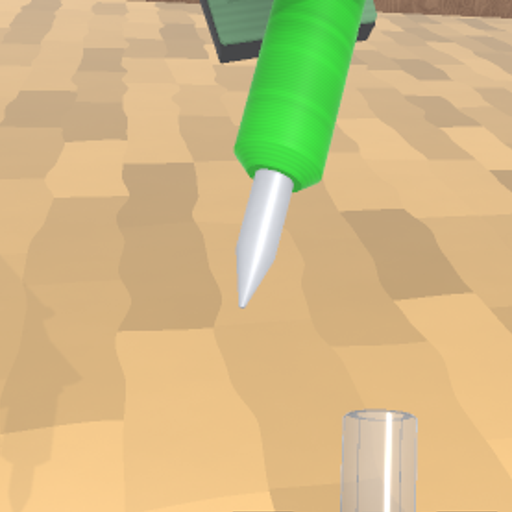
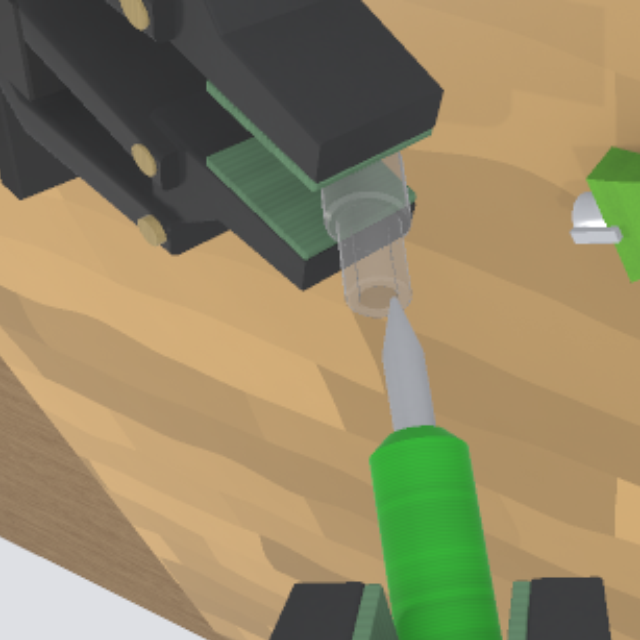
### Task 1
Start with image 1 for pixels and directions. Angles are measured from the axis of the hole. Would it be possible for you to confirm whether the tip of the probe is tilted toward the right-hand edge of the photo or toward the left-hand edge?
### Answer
It is tilted toward the left-hand edge.
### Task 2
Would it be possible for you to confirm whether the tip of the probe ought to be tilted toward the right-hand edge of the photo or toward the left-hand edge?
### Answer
It ought to be tilted toward the right-hand edge.
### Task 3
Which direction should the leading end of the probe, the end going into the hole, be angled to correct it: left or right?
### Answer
right
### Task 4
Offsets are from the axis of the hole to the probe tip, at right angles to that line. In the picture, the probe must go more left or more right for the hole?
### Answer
More right
